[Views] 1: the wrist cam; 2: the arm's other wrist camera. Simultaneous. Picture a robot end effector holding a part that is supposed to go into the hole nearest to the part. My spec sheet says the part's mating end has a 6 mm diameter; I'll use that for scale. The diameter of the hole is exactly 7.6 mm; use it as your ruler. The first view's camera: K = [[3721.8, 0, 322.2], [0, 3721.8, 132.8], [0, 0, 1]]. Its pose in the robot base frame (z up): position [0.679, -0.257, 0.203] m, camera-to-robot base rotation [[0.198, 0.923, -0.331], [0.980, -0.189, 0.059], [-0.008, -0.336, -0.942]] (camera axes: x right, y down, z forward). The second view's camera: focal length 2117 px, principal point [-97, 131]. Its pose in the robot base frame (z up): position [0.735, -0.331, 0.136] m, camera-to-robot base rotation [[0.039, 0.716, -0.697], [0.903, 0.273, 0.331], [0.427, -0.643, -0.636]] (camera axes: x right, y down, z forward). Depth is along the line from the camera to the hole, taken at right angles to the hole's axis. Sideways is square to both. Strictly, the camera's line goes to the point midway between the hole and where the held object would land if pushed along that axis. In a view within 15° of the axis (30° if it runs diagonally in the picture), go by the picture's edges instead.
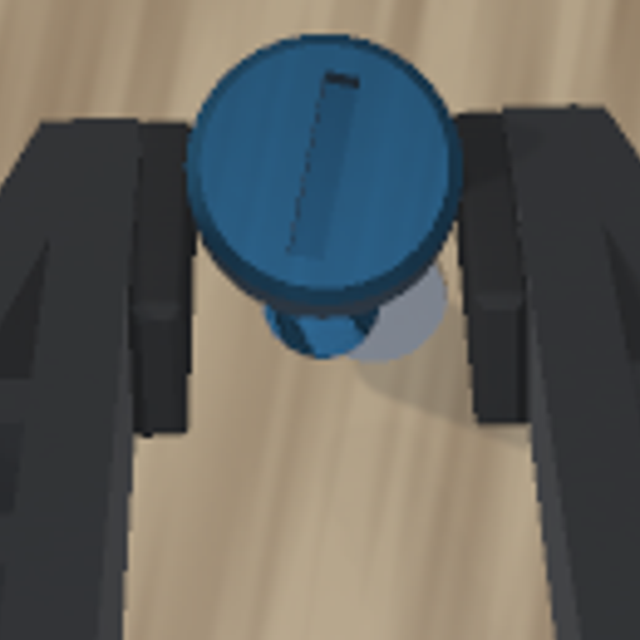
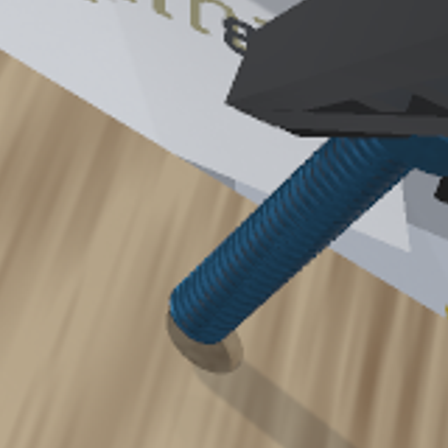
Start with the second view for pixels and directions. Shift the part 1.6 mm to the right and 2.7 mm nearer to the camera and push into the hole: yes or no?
No. That move goes the wrong way. Swing the part's back end 4° to the left and 7° further from the camera, pivoting on its tip. Move the part 1.6 mm to the right and 2.7 mm further from the camera. Then push it straight in.
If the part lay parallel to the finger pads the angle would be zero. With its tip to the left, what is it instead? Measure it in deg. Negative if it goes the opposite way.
+1
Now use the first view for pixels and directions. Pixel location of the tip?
[321, 302]
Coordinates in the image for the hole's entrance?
[374, 291]
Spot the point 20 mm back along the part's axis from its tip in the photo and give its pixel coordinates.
[323, 230]
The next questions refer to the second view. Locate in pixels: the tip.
[198, 314]
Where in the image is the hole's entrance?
[204, 336]
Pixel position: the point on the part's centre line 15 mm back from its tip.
[297, 221]
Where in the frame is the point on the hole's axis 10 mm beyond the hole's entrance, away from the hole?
[268, 265]
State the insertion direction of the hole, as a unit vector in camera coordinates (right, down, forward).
[-0.43, 0.64, 0.64]
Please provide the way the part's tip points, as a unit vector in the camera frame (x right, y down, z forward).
[-0.41, 0.54, 0.73]
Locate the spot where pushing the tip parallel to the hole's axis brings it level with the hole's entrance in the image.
[176, 338]
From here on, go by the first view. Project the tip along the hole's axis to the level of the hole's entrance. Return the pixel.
[322, 322]
